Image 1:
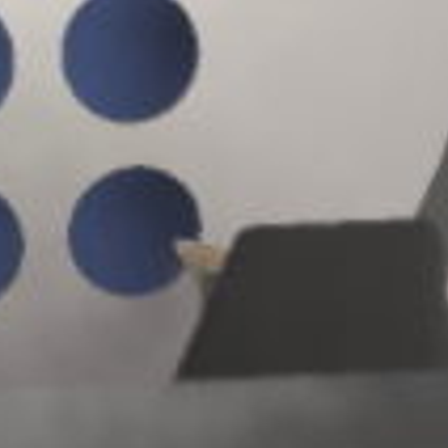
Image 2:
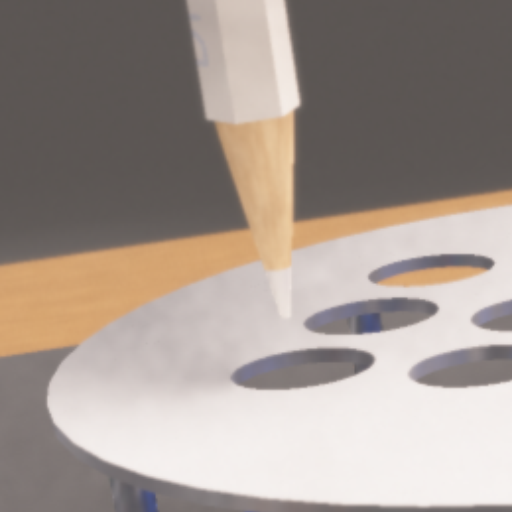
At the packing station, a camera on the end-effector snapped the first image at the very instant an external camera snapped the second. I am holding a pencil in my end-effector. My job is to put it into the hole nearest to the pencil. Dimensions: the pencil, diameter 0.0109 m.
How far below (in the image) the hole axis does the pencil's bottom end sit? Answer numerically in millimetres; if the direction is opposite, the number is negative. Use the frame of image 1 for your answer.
-0.2
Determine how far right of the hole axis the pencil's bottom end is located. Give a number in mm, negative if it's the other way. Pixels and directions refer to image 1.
3.4
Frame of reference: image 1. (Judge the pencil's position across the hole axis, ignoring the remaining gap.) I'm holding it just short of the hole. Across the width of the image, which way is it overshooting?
To the right.
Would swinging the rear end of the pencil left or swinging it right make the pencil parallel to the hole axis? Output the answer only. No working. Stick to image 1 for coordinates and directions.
Left
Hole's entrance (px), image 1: (136, 232)
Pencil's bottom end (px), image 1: (178, 243)
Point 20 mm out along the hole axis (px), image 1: (179, 275)
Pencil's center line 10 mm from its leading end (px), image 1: (205, 263)
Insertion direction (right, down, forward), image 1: [-0.42, -0.28, 0.86]
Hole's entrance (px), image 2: (303, 368)
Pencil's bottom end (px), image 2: (285, 316)
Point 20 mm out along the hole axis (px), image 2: (279, 207)
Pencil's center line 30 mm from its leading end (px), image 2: (246, 69)
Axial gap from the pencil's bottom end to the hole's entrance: 7.5 mm
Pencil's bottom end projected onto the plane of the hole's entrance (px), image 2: (294, 376)
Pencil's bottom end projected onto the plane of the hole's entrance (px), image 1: (162, 228)
